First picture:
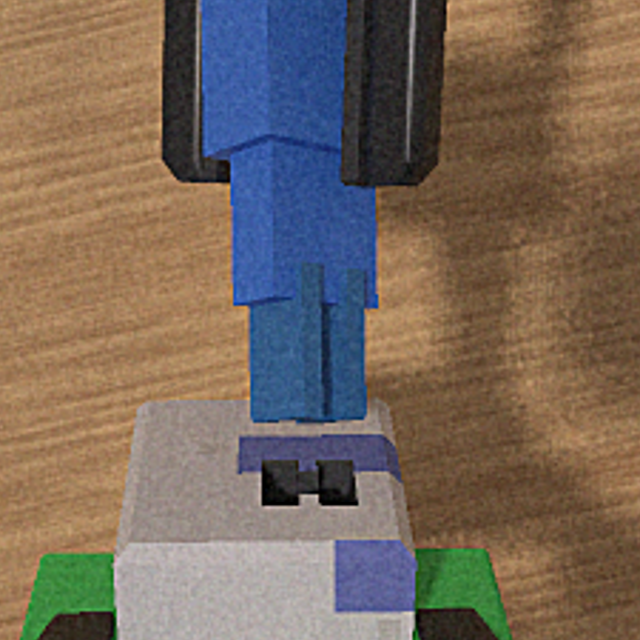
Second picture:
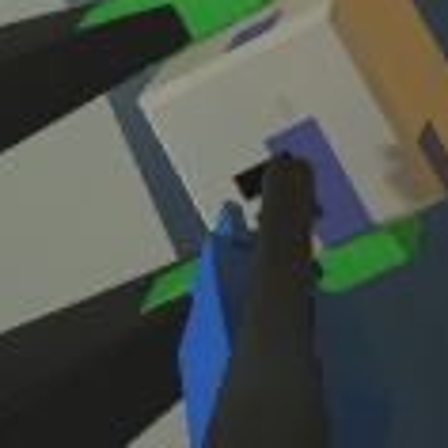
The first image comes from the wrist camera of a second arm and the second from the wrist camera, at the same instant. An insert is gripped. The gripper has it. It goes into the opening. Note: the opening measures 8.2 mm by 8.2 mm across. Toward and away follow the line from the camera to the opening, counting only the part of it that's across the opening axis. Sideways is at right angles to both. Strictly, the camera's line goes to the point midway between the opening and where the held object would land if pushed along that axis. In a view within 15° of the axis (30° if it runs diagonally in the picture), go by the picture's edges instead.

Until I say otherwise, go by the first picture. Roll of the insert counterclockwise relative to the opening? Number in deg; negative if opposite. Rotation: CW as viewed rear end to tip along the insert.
39
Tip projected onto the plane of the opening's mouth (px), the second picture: (264, 201)
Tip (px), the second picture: (242, 241)
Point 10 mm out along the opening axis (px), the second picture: (249, 251)
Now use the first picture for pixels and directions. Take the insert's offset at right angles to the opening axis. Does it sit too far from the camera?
No.
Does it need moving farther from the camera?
Yes.
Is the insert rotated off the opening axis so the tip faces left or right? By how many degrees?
1° right
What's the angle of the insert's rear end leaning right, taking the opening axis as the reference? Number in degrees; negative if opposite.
-1
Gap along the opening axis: 7 mm
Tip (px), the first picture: (308, 420)
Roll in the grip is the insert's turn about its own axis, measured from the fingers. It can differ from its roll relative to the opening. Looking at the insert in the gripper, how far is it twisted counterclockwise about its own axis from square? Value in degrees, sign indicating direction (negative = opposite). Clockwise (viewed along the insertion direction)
-16
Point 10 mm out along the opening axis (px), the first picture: (309, 381)
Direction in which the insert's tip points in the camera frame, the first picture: [0.02, 1.00, -0.02]
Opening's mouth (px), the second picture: (278, 195)
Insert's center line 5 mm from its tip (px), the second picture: (247, 257)
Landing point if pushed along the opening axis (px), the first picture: (308, 493)
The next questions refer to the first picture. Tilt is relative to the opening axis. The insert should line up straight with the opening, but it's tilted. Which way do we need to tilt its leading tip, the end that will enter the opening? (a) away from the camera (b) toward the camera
a
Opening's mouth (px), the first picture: (308, 482)
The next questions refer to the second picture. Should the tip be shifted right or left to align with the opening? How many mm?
1 mm right
